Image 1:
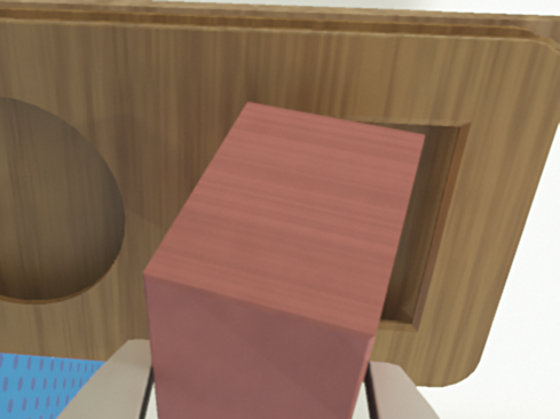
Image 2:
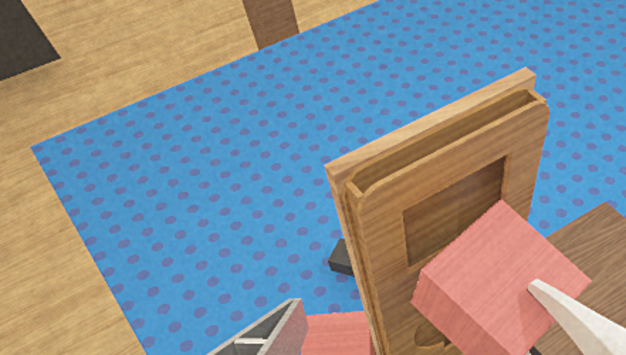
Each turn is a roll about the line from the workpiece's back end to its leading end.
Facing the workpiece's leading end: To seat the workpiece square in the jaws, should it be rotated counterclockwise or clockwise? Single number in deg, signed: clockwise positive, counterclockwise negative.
-2
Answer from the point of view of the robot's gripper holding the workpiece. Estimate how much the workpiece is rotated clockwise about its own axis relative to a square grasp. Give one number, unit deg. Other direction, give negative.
-2
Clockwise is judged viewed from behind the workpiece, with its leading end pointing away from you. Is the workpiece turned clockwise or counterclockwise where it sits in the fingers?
Counterclockwise
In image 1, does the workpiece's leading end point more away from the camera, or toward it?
Away
